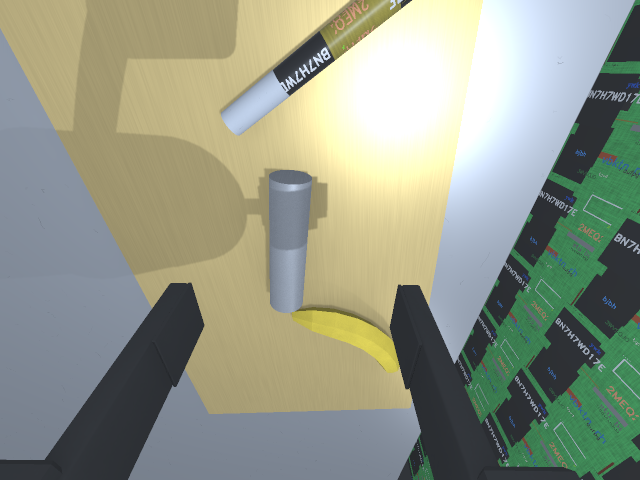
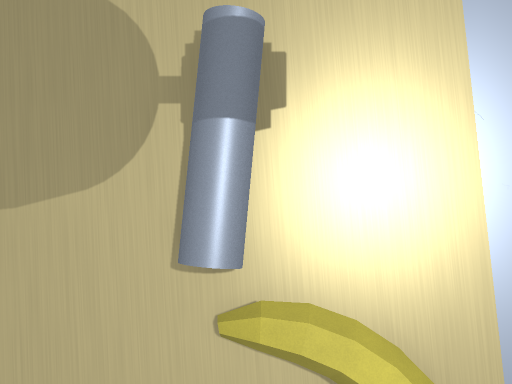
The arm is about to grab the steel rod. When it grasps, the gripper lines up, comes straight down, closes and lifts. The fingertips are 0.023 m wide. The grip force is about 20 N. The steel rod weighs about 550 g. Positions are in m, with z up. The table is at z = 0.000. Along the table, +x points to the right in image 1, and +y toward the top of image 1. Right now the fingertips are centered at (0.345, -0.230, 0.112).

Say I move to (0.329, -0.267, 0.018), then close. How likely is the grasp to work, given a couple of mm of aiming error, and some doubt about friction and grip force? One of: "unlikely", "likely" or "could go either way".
could go either way
